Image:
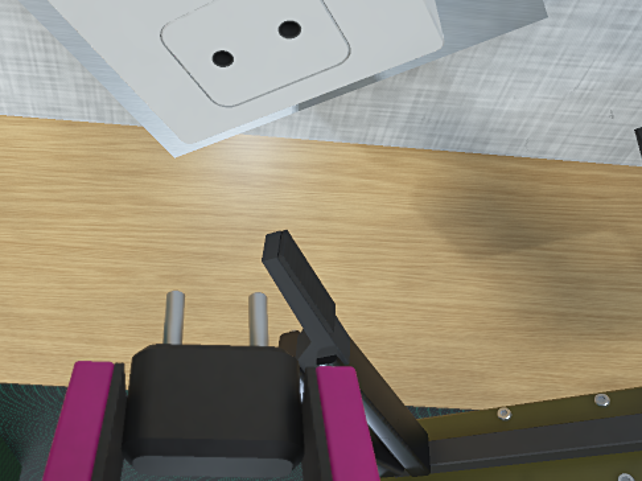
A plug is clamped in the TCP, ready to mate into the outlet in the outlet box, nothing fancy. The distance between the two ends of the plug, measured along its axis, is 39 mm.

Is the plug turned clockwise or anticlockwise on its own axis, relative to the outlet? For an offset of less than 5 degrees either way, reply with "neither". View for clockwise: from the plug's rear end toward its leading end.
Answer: Clockwise
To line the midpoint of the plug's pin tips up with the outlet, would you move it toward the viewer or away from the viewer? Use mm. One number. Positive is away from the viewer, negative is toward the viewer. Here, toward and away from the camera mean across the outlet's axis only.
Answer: -31.1
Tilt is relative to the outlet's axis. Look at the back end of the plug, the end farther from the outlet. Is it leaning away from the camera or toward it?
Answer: Toward it
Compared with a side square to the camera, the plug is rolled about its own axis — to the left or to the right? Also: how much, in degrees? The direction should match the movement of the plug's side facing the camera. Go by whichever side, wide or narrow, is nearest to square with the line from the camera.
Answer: 0.0 degrees
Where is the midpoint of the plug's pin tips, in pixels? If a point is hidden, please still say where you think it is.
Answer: [216, 294]
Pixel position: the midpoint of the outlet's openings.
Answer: [255, 44]
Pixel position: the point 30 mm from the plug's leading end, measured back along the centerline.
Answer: [213, 422]
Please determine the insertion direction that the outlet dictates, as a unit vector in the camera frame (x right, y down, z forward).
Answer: [0.05, -0.76, 0.64]
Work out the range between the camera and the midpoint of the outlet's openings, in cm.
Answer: 17.1 cm
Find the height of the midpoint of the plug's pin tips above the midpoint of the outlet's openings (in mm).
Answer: 52.6 mm
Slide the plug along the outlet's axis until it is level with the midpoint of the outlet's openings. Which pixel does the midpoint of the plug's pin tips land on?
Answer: [228, 129]
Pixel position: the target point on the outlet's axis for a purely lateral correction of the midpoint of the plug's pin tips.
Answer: [248, 218]
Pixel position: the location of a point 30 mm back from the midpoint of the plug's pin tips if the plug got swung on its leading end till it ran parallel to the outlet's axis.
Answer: [207, 425]
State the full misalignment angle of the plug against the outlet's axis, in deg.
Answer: 3.8 degrees
